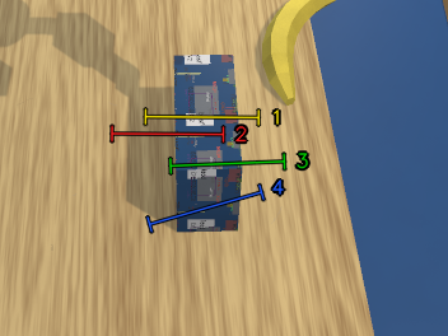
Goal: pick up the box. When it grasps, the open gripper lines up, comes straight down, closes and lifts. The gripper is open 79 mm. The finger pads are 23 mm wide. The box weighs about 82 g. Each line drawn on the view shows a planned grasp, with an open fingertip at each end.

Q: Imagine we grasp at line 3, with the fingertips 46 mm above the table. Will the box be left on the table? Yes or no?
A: No
